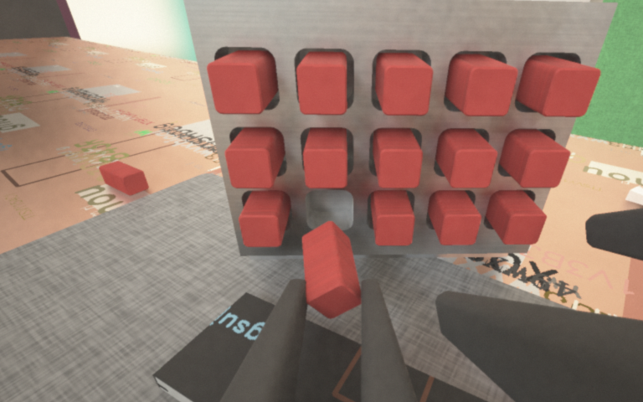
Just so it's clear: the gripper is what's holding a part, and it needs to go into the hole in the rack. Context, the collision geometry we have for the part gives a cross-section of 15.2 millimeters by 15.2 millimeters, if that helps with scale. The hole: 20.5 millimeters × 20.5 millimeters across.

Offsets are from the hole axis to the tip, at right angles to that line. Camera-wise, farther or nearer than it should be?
Farther
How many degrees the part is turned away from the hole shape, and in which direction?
33° counterclockwise
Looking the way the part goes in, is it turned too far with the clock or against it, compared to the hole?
Against it
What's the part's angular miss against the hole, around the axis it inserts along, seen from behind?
33 degrees counterclockwise
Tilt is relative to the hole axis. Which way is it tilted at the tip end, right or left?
left
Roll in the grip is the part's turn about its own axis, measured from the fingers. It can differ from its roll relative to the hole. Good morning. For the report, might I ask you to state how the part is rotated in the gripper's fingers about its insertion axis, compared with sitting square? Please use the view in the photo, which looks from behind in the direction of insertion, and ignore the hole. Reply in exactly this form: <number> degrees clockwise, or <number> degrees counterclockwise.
31 degrees counterclockwise
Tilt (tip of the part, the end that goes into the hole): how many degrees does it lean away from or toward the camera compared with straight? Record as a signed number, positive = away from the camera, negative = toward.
-8°
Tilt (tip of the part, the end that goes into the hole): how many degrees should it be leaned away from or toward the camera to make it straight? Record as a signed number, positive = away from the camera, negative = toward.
8°
